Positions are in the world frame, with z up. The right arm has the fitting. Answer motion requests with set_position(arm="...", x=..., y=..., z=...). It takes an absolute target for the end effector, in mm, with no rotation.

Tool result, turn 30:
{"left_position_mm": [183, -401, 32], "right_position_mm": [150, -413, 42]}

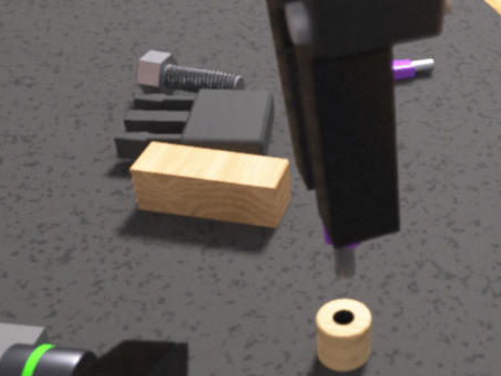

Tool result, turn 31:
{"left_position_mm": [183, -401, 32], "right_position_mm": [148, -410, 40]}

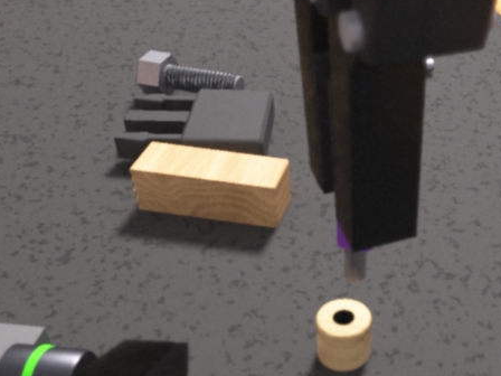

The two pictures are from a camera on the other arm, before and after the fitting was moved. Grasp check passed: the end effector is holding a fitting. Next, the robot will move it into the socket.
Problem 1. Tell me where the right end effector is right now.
[148, -410, 40]
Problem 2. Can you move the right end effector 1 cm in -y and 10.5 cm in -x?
set_position(arm="right", x=43, y=-420, z=40)
